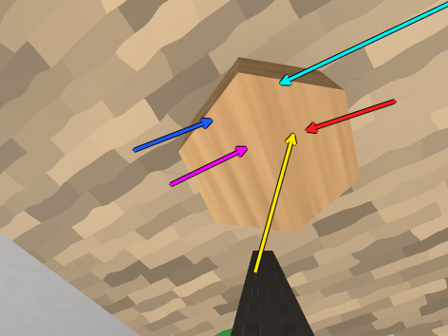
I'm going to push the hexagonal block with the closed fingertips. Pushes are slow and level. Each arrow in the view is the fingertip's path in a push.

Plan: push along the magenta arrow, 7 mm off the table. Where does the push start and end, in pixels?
From [171, 184] to [245, 148]

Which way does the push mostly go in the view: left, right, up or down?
right

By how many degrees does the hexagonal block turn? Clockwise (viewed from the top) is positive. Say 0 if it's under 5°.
0
